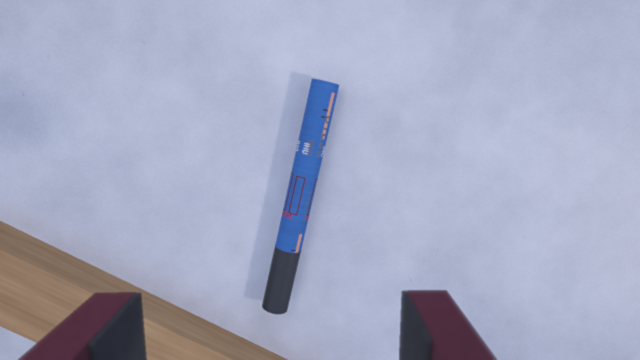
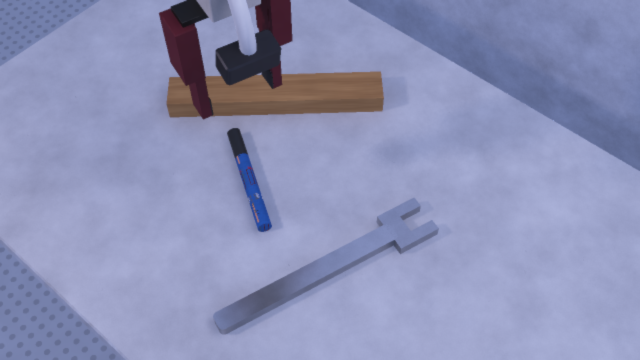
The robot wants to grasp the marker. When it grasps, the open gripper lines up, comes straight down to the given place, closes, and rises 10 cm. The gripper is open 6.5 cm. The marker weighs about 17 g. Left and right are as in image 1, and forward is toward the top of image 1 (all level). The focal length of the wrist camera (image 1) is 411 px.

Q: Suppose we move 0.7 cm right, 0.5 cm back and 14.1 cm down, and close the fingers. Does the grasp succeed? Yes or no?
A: Yes

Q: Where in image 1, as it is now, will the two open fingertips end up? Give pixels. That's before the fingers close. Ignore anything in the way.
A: (251, 210) and (360, 210)
